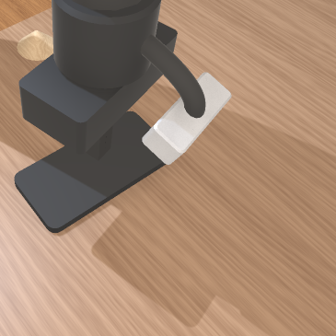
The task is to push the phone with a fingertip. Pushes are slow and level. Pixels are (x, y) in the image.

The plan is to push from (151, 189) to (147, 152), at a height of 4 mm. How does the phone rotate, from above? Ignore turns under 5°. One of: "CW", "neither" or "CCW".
CCW
